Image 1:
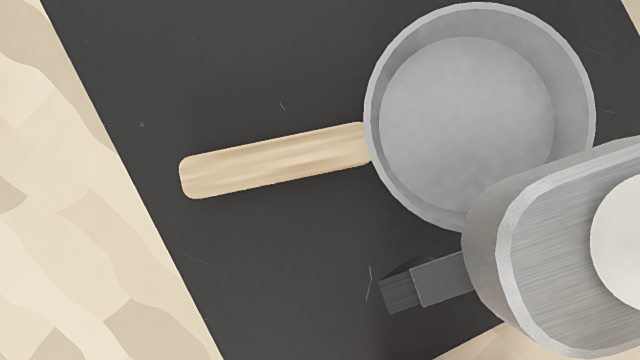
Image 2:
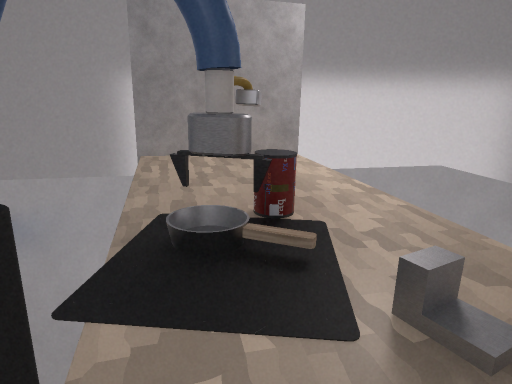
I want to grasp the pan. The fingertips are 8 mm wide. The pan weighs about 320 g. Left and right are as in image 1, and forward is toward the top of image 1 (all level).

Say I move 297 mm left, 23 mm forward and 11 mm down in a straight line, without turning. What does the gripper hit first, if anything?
Nothing
